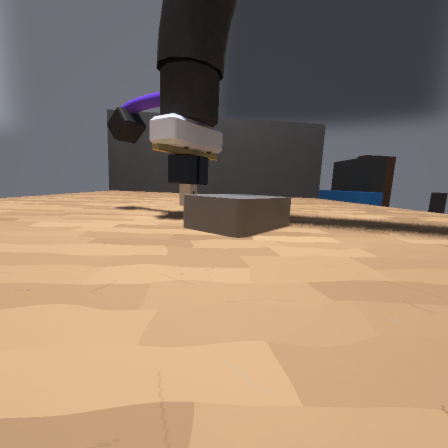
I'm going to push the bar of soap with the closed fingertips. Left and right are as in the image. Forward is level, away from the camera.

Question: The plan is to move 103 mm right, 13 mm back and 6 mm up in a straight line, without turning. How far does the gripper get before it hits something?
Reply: About 45 mm
